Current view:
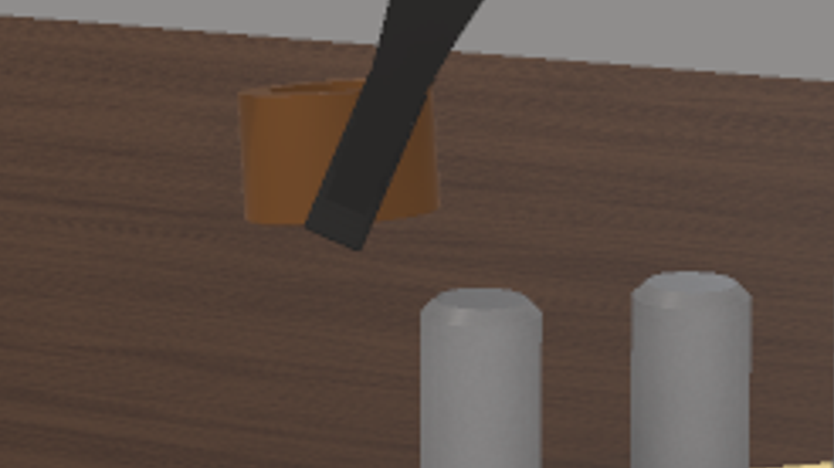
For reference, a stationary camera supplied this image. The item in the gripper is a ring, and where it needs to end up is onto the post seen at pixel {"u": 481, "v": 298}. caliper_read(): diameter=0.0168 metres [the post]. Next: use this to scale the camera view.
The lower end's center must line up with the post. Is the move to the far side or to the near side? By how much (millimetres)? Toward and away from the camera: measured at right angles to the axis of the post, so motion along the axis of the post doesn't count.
near side, 34.0 mm
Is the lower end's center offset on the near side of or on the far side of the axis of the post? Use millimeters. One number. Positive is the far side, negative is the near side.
34.0
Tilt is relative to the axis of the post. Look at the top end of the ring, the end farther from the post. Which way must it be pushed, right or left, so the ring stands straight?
Right
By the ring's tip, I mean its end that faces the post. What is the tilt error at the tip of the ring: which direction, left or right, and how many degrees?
Right, 4°
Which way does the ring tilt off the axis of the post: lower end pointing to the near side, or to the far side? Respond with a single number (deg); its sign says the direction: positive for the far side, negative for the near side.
-6
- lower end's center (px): x=342, y=214
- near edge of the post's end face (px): x=482, y=309
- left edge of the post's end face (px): x=435, y=298
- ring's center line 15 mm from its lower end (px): x=336, y=113
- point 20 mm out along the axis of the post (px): x=481, y=157
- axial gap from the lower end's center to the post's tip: 4.4 mm
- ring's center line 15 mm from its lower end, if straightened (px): x=342, y=114
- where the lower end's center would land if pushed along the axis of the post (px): x=342, y=243
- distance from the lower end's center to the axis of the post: 39.4 mm
